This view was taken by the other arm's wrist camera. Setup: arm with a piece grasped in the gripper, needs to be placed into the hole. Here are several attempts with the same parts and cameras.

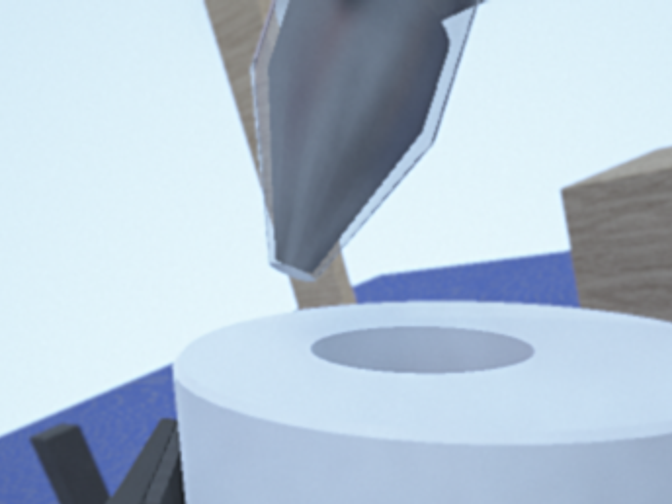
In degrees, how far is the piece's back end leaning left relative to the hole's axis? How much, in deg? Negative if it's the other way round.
-18
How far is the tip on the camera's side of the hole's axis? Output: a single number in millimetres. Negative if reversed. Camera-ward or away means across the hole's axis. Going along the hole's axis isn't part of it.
-1.7
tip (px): (292, 272)
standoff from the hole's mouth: 7.4 mm

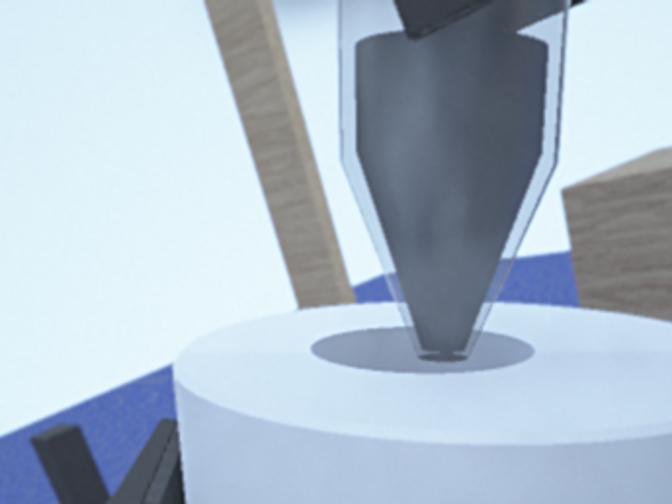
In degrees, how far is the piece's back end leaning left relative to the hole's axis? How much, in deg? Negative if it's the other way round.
0
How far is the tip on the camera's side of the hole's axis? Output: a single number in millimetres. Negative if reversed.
6.1
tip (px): (443, 357)
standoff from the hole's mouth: 0.3 mm

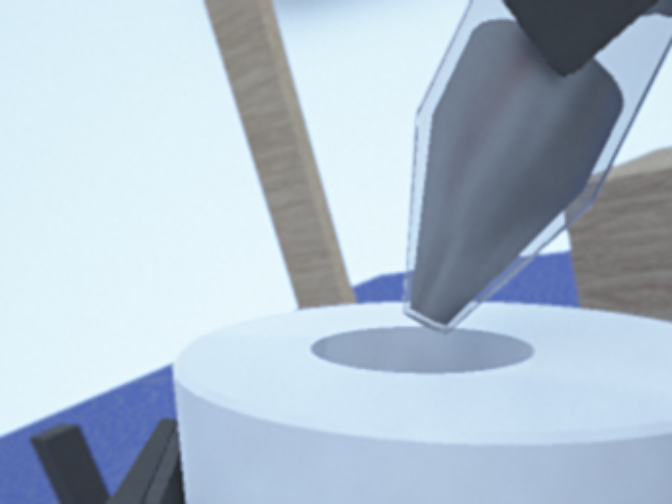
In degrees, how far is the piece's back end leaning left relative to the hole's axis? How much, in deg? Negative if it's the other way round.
-25
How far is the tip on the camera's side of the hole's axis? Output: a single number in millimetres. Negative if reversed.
2.1
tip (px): (424, 323)
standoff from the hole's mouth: 2.8 mm

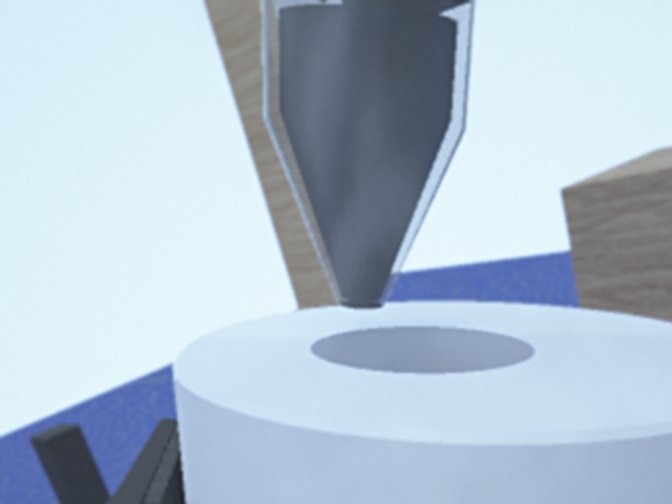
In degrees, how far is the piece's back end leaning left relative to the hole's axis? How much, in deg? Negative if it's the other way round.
-2
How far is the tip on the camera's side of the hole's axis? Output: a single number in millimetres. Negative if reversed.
-3.9
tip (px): (361, 304)
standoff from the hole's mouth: 3.7 mm

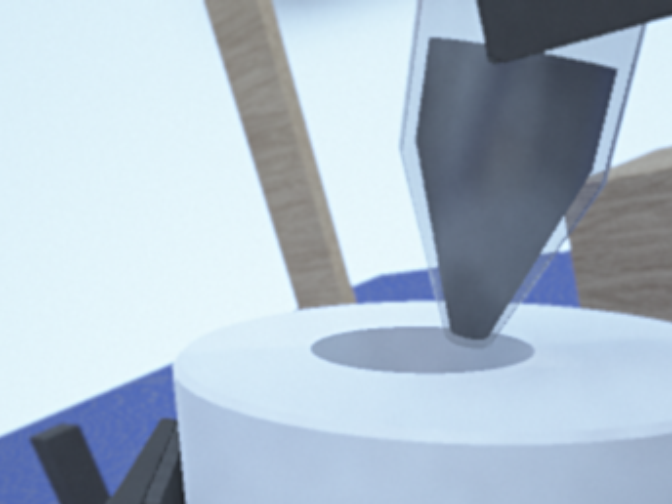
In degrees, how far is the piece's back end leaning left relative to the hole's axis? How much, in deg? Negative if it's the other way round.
-8
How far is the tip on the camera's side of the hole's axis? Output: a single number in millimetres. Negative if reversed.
-1.1
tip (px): (468, 339)
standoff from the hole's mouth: 0.7 mm

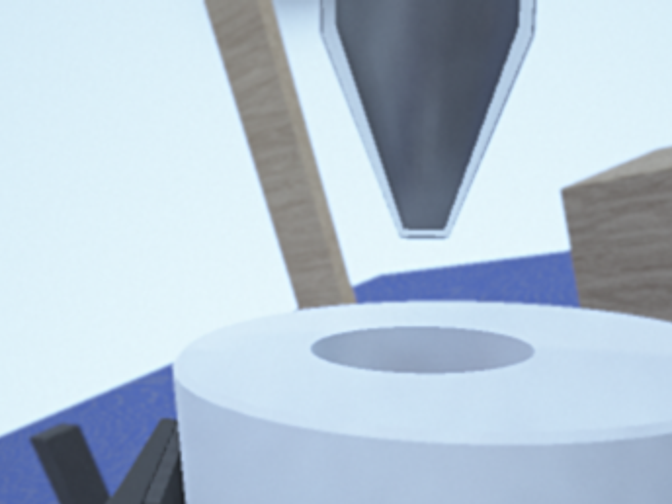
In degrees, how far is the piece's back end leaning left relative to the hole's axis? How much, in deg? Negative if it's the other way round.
0
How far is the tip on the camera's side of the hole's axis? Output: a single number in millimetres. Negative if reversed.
0.0
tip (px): (424, 237)
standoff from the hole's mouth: 11.1 mm

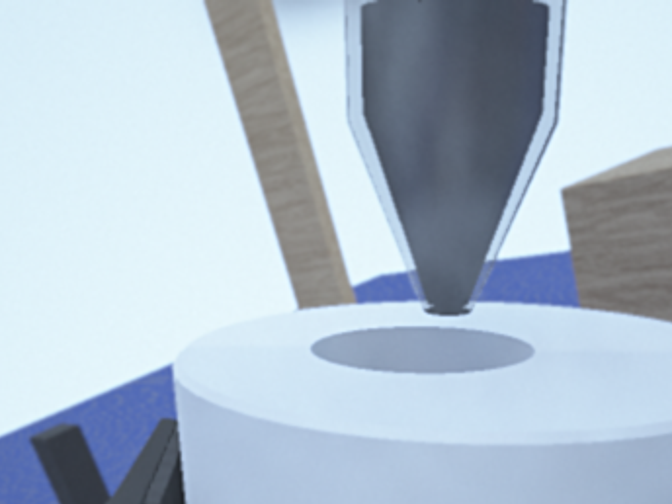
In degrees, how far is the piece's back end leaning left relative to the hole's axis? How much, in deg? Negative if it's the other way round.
0
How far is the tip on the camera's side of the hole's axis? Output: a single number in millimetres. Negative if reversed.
0.3
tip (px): (447, 311)
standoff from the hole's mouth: 3.8 mm

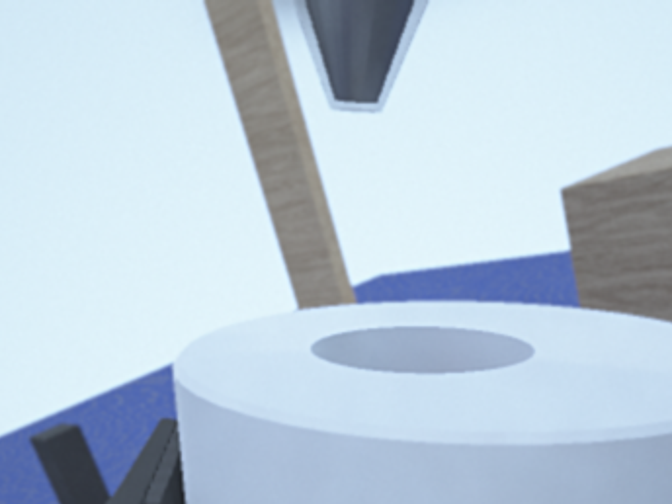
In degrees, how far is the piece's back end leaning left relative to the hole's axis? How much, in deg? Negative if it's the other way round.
-3
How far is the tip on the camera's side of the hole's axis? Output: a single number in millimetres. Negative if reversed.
-1.3
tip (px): (355, 110)
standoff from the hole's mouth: 22.7 mm
